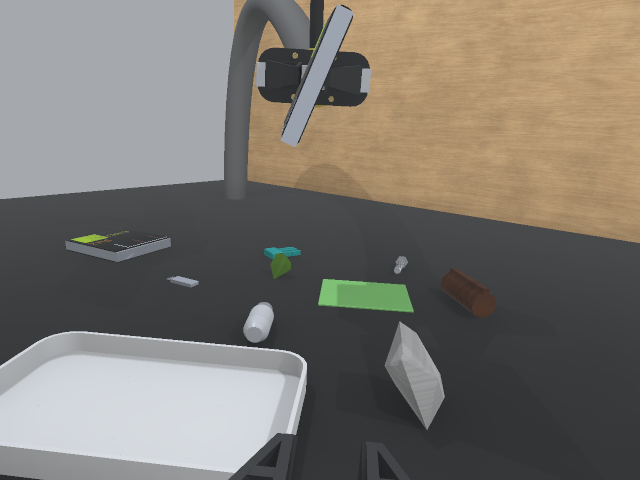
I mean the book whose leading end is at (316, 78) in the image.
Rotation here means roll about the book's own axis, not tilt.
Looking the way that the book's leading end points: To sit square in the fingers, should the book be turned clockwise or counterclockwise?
clockwise
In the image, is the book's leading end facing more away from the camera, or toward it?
toward
